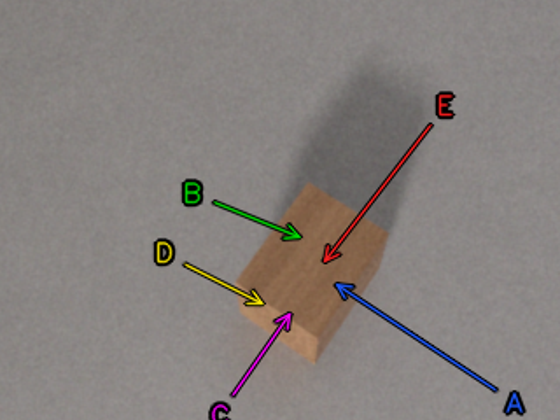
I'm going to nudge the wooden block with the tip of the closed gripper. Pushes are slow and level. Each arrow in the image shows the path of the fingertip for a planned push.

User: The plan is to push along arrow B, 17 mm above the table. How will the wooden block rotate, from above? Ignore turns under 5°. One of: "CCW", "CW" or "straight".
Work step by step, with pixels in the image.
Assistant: The push goes from [214, 202] to [299, 237].
In the image, it goes mostly right.
The center of mass is at [311, 274].
The push's line passes above the center of mass.
Pushing right, above the center of mass, turns it clockwise.
Answer: CW
